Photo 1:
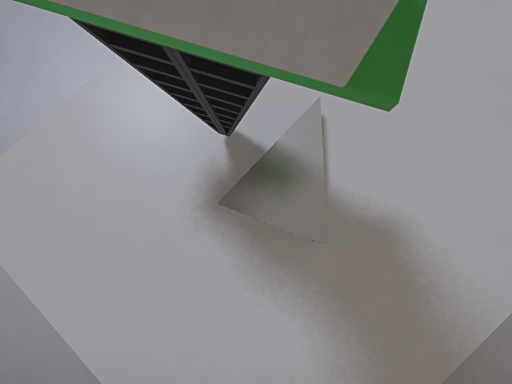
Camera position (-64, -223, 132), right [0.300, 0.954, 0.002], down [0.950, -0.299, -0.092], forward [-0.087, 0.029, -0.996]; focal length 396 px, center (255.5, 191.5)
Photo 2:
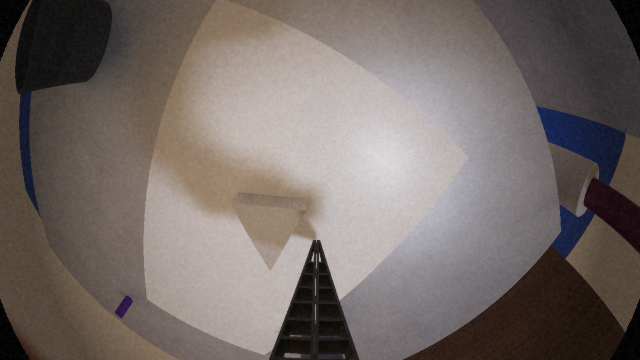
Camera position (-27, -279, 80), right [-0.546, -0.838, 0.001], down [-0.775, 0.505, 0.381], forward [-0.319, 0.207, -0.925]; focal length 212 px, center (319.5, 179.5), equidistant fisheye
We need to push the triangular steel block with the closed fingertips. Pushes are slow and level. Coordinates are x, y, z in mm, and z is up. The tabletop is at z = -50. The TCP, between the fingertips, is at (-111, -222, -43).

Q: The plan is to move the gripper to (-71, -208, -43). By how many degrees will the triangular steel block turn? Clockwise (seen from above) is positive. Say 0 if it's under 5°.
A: -35
